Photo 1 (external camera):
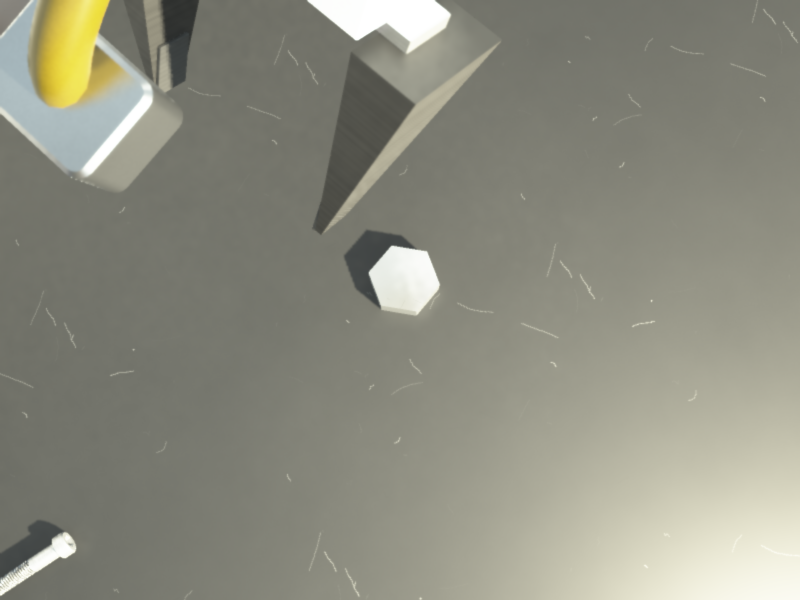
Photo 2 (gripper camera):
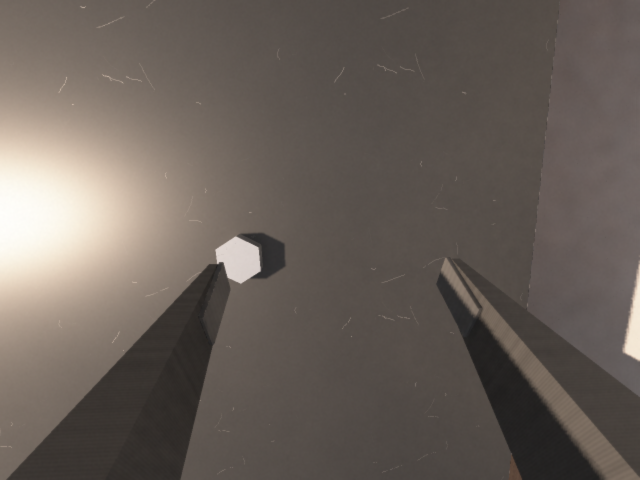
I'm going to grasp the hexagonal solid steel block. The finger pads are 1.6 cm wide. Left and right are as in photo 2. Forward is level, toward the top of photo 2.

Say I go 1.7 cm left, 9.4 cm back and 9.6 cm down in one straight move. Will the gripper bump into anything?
No
